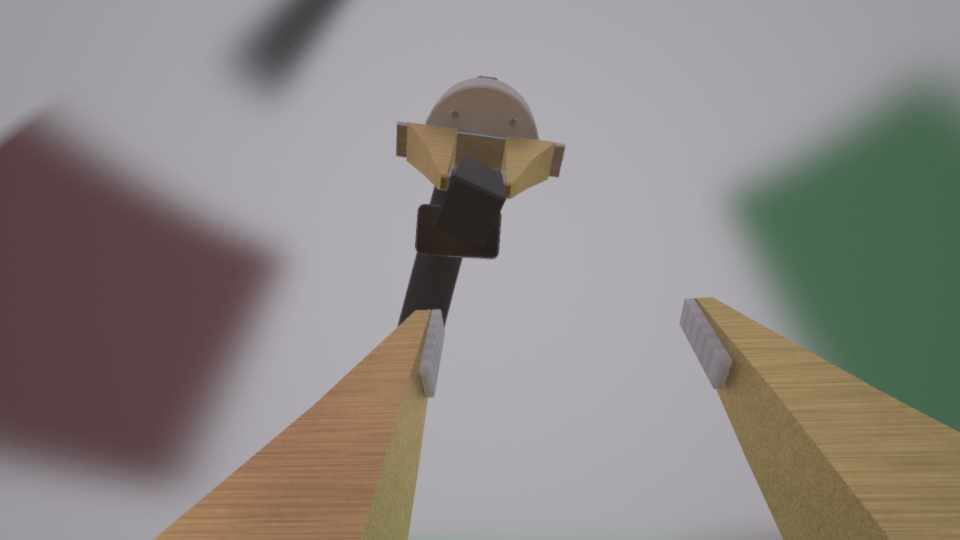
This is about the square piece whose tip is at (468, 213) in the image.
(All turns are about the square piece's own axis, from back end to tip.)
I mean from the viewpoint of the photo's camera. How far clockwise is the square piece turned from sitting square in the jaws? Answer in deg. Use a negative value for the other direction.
18

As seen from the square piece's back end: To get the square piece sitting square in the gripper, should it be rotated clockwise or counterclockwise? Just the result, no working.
clockwise

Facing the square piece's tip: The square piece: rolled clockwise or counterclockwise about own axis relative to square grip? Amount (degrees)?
clockwise, 18°

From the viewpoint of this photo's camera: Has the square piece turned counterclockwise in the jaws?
no
